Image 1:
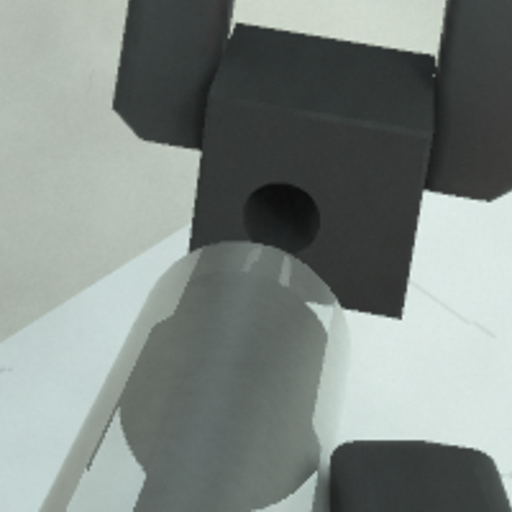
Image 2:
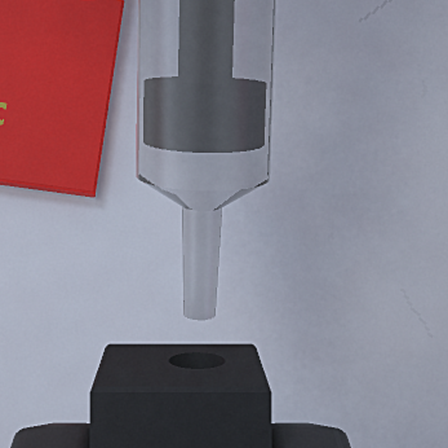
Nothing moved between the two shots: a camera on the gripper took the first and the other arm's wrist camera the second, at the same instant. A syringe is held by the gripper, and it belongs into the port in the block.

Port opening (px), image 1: [281, 218]
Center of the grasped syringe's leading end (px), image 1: [268, 267]
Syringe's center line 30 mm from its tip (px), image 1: [206, 463]
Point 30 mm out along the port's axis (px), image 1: [227, 462]
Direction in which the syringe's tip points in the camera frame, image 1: [0.18, -0.09, 0.98]
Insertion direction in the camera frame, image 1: [0.18, -0.23, 0.96]
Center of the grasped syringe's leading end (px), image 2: [199, 314]
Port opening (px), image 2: [197, 360]
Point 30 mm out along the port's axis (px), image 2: [197, 57]
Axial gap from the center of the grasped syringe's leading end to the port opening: 4 mm
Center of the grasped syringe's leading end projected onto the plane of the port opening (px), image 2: [199, 355]
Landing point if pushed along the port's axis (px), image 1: [274, 241]

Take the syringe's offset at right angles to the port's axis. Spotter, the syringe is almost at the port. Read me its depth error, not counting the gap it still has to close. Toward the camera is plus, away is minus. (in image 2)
-2 mm

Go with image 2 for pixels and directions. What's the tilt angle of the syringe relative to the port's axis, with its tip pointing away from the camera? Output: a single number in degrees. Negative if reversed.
+8

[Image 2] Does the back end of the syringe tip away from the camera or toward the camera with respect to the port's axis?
Toward

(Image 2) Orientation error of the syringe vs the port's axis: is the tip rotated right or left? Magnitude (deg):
Left, 1 degree

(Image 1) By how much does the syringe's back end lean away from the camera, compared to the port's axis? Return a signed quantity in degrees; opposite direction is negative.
-8

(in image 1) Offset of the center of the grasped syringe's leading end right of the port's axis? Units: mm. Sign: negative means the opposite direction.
0
